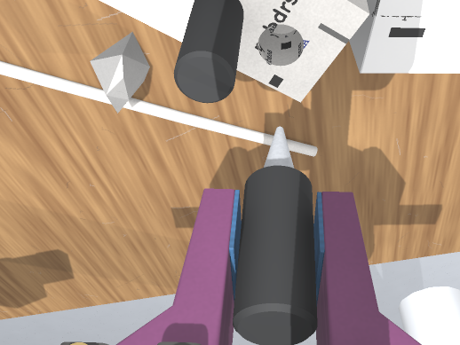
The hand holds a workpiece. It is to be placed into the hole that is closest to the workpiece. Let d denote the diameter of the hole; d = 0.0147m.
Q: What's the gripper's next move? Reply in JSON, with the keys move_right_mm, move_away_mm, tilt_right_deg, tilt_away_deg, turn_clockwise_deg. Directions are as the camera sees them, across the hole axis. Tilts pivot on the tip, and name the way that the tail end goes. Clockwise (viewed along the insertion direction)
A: {"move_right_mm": -0.4, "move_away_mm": 0.5, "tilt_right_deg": 0, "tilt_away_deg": 0, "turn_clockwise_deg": 0}
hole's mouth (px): [280, 45]
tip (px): [279, 129]
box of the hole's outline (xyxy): [257, 24, 303, 65]
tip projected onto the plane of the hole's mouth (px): [281, 44]
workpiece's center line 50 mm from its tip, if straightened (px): [275, 297]
